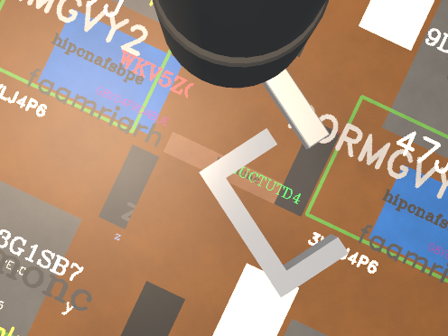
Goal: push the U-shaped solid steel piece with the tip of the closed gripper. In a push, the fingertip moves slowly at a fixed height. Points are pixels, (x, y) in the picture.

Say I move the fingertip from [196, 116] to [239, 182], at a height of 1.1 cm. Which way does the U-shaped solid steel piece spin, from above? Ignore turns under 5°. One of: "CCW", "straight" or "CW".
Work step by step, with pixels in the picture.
In the picture, it goes mostly down.
The center of mass is at [261, 218].
The push's line passes through the center of mass.
Pushing down, through the center of mass, slides it with almost no turn.
Answer: straight
